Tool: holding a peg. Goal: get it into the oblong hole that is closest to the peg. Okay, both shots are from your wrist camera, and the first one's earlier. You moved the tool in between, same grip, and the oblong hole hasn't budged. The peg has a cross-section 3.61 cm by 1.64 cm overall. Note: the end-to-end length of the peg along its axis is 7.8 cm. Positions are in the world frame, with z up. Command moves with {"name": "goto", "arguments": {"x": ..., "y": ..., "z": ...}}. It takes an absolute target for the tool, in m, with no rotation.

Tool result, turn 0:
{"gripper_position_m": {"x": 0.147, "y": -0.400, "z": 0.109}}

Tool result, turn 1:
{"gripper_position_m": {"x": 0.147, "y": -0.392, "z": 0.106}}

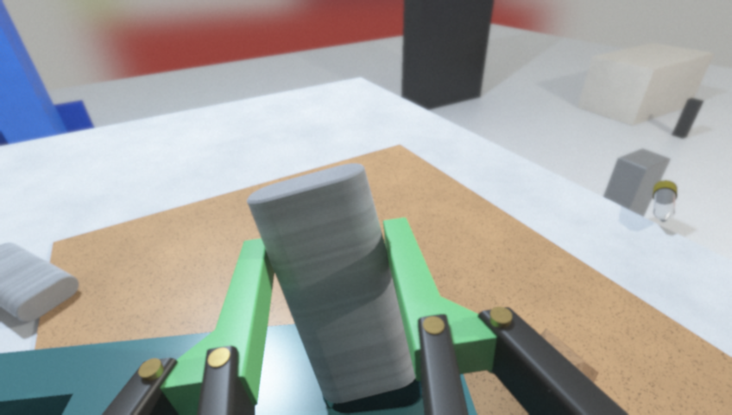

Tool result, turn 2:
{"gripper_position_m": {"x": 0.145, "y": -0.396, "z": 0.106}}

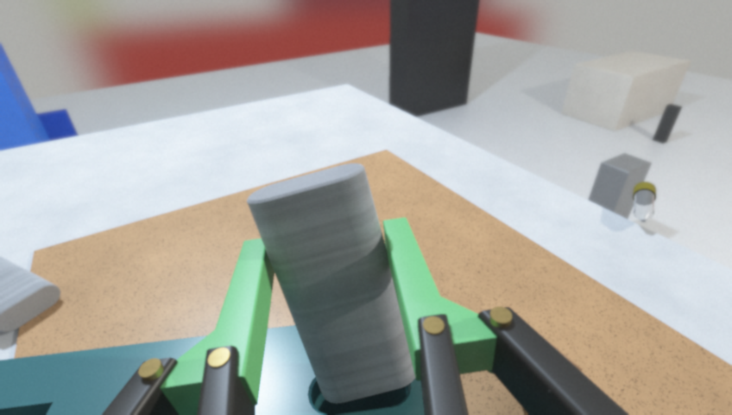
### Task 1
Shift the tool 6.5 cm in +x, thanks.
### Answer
{"name": "goto", "arguments": {"x": 0.210, "y": -0.396, "z": 0.106}}

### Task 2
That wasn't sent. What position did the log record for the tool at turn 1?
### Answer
{"x": 0.147, "y": -0.392, "z": 0.106}
